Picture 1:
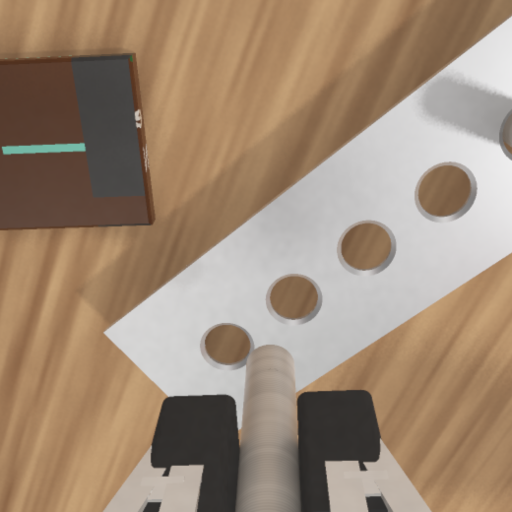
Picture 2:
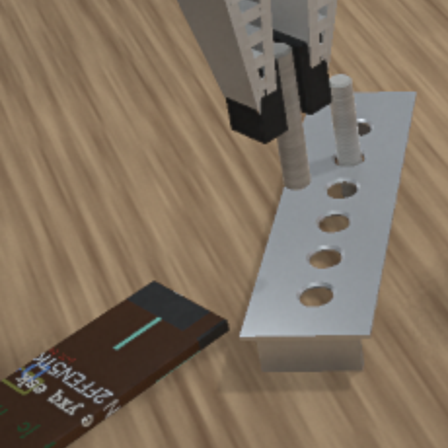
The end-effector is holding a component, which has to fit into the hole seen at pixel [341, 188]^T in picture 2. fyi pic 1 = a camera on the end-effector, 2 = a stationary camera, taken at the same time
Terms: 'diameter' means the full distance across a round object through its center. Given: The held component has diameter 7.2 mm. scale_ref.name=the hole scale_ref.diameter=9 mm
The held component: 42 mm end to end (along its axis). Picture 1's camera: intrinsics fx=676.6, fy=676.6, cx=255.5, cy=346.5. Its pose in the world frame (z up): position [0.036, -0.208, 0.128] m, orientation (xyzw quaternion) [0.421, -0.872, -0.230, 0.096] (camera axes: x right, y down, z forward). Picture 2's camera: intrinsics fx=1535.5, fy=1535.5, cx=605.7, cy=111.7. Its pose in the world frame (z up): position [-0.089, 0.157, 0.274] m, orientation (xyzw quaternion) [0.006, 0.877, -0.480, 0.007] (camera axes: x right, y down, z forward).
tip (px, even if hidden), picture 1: (270, 363)
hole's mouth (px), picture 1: (445, 192)
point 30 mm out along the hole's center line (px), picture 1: (495, 257)
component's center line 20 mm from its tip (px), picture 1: (269, 443)
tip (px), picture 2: (297, 184)
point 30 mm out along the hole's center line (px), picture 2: (330, 101)
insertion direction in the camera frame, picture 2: [0.02, 0.84, 0.54]
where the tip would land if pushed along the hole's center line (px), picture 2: (309, 262)
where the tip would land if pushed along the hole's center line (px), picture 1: (271, 292)
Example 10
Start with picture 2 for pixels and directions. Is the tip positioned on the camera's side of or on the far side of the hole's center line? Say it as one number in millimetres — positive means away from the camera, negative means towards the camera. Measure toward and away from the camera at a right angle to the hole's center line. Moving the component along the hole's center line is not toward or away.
-33
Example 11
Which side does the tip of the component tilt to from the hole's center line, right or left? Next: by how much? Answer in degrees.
0°
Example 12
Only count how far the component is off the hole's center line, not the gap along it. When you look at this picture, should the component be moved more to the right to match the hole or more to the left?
right
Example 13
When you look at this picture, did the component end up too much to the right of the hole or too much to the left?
left
